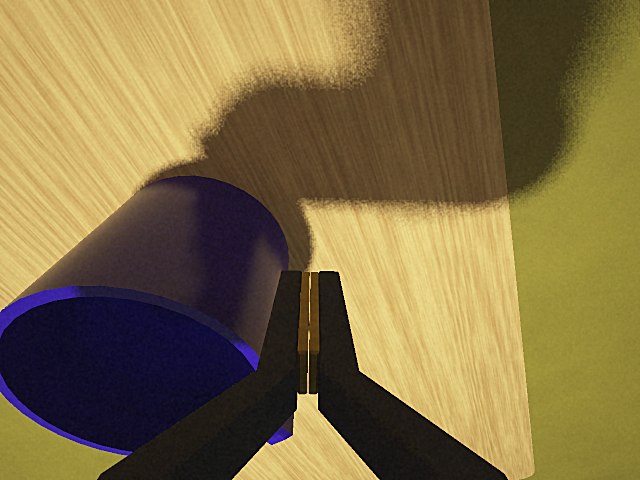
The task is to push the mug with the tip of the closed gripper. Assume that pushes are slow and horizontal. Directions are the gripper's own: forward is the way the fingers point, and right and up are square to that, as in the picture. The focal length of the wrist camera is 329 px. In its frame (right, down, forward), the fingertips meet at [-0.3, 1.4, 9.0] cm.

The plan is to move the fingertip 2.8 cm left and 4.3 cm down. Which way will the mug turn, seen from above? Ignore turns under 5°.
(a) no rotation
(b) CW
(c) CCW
b

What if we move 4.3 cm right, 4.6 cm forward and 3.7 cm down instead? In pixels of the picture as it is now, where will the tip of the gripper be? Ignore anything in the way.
[403, 289]

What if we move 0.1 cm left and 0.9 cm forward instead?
[307, 271]

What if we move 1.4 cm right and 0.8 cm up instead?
[362, 268]

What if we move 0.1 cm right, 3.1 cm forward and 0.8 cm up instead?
[312, 214]

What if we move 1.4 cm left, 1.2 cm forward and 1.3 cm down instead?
[266, 298]

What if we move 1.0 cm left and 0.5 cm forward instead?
[274, 280]

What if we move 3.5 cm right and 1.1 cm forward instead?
[423, 269]
